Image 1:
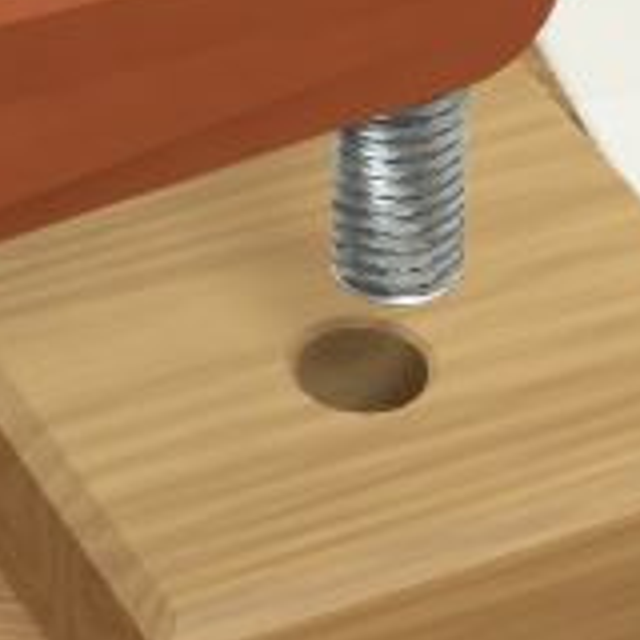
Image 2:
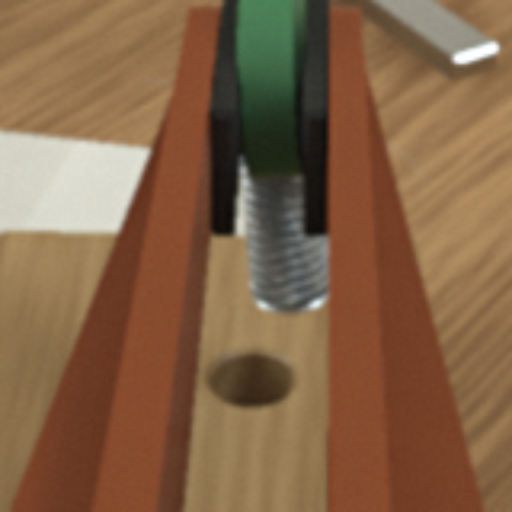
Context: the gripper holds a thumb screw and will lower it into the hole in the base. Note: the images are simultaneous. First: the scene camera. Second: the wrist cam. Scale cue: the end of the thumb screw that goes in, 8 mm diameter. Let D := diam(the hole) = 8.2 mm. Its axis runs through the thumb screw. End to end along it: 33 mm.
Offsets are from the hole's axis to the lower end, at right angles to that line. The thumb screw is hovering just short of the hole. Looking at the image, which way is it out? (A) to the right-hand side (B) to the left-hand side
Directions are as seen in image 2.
A

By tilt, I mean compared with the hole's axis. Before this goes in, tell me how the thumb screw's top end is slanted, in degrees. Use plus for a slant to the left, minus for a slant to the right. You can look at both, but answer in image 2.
+4°
